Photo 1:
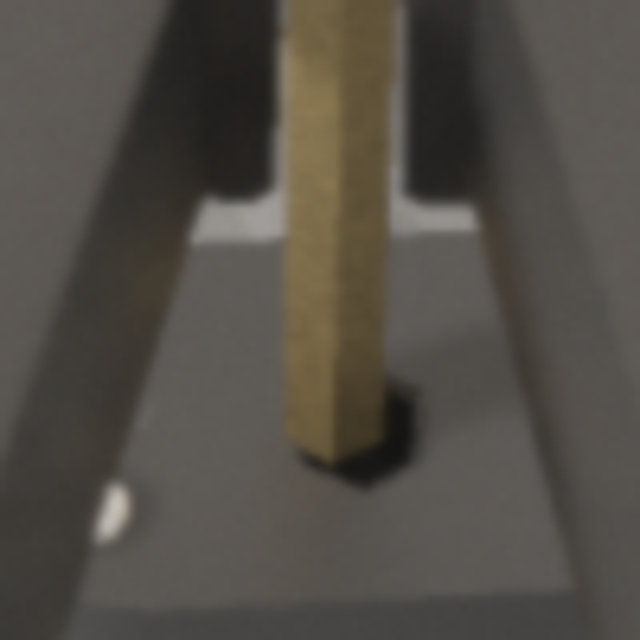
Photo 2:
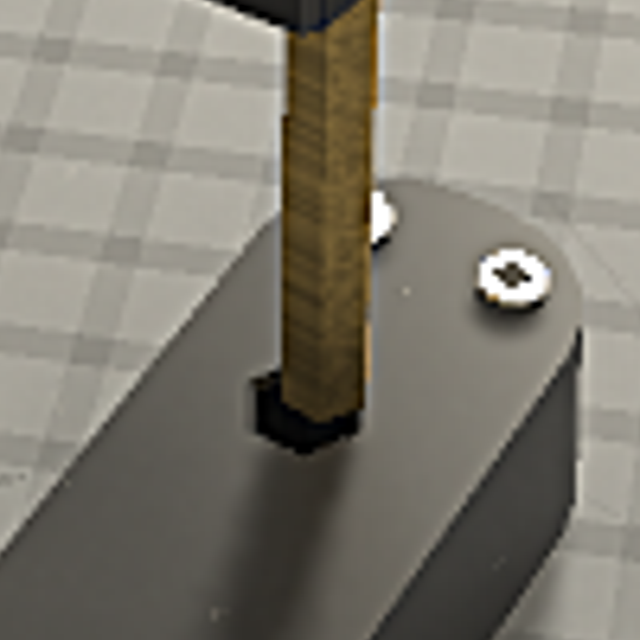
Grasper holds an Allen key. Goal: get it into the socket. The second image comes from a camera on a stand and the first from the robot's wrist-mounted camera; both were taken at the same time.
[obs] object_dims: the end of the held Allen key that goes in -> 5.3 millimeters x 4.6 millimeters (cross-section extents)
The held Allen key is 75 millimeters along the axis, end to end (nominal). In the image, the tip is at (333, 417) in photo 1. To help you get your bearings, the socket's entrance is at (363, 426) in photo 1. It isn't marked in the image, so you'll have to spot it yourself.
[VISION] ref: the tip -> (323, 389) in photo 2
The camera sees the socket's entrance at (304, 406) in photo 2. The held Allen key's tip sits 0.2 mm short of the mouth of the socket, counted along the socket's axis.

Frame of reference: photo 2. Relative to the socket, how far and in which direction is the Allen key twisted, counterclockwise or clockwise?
It's twisted 5° clockwise.
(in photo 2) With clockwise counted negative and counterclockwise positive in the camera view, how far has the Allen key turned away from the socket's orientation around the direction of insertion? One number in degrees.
-5°
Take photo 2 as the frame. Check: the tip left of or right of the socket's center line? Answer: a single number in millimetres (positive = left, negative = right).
-1
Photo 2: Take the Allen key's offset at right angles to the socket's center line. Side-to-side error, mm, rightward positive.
1 mm
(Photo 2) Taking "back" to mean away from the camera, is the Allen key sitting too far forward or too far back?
too far back
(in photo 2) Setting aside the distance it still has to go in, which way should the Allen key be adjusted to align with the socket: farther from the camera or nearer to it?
Nearer
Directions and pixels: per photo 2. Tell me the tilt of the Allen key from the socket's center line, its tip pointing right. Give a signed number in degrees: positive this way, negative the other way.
-2
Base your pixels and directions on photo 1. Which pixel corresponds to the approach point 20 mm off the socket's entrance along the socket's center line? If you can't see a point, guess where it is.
(381, 189)
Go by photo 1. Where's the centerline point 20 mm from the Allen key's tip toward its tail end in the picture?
(338, 168)
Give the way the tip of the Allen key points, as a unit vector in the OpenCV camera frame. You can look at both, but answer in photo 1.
[-0.01, 0.69, 0.72]
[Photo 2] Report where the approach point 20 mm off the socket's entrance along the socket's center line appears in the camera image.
(294, 150)
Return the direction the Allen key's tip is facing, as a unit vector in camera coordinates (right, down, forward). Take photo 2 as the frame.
[0.08, 0.77, 0.64]
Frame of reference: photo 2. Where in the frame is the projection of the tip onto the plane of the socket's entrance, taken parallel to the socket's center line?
(324, 392)
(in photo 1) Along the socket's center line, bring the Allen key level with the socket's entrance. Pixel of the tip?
(332, 420)
